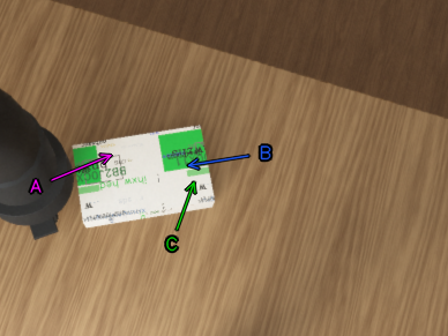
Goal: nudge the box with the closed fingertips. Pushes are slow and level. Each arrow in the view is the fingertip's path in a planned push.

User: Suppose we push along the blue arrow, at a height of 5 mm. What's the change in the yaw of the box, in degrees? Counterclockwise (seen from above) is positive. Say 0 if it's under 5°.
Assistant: 0
